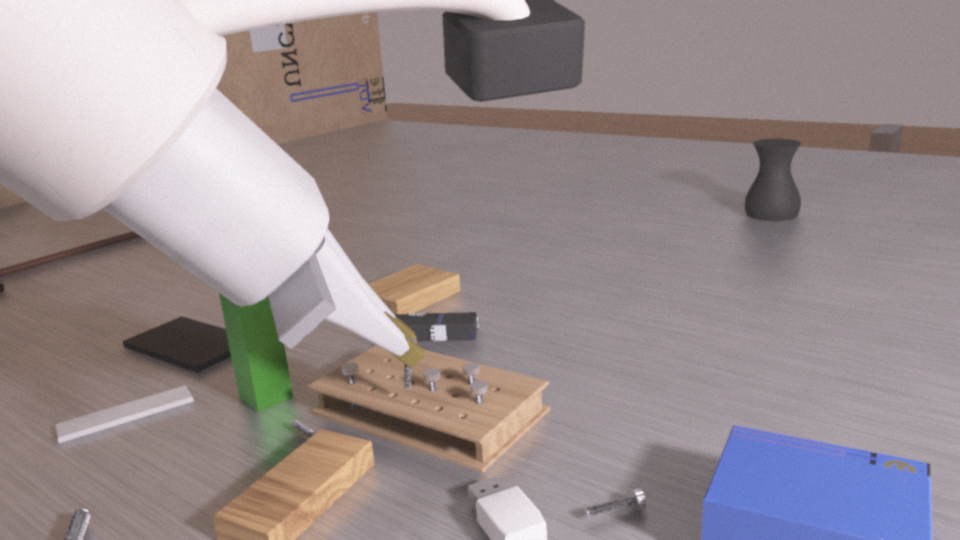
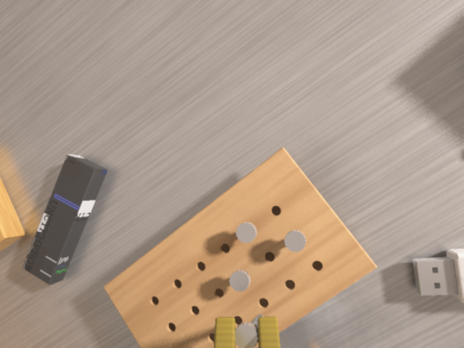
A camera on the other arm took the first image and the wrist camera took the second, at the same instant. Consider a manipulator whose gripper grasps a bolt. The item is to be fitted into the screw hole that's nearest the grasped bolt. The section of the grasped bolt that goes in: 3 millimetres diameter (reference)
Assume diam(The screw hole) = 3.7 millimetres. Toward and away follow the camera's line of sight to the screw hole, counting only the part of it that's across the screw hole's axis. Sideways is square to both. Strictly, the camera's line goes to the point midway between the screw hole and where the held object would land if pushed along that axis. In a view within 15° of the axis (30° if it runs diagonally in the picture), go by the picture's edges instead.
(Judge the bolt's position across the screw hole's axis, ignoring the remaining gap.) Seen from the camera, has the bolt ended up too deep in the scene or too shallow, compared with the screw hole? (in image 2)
Too deep
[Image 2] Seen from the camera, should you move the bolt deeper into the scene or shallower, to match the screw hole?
Shallower
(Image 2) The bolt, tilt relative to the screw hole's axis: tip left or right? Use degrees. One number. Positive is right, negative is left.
5
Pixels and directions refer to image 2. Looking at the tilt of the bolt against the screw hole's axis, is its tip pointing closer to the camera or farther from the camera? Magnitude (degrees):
5° farther
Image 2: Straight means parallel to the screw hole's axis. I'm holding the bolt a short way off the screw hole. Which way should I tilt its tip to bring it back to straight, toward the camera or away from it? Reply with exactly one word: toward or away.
toward
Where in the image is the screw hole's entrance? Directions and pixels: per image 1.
[415, 401]
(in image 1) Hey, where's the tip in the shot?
[407, 387]
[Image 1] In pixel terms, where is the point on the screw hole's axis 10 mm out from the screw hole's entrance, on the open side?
[413, 380]
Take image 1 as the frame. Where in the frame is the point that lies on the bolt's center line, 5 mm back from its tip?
[407, 376]
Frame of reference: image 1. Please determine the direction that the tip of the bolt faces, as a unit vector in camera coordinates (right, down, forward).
[-0.02, 0.96, 0.27]
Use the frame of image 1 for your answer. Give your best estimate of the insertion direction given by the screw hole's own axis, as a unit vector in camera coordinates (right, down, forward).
[0.06, 0.94, 0.35]
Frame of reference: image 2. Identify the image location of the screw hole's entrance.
[263, 303]
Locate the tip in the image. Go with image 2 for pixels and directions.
[260, 318]
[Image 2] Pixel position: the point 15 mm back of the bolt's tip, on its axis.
[250, 331]
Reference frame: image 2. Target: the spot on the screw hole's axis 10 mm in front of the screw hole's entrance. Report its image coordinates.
[259, 313]
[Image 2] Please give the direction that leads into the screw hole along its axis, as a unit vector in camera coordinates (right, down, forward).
[0.24, 0.04, 0.97]
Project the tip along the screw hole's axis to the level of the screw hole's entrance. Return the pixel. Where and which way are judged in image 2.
[263, 310]
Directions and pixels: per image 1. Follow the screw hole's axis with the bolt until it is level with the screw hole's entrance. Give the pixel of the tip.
[409, 403]
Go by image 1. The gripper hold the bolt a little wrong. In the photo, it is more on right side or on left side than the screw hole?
Left side
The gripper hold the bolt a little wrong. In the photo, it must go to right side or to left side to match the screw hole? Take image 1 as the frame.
Right side
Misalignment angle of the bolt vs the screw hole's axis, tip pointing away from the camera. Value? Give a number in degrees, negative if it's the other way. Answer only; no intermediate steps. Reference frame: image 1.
-4
